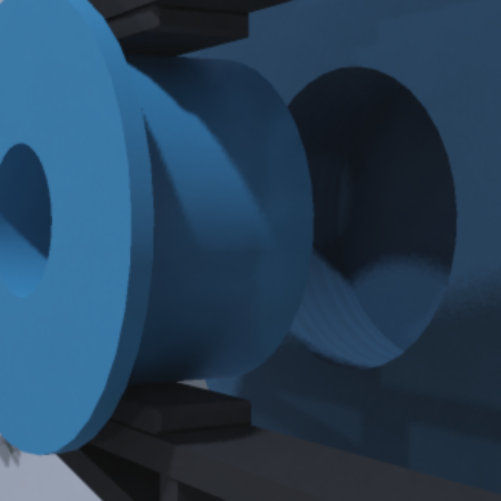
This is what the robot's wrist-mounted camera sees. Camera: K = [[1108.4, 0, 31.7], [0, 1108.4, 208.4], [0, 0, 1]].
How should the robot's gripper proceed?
It's lined up and straight, so guide it straight in.
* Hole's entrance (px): [343, 217]
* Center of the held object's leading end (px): [213, 218]
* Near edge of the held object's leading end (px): [313, 218]
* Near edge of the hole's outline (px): [456, 217]
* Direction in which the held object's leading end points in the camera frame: [0.92, 0.00, 0.40]
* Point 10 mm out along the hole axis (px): [267, 218]
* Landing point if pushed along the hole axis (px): [343, 217]
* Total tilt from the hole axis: 0 degrees
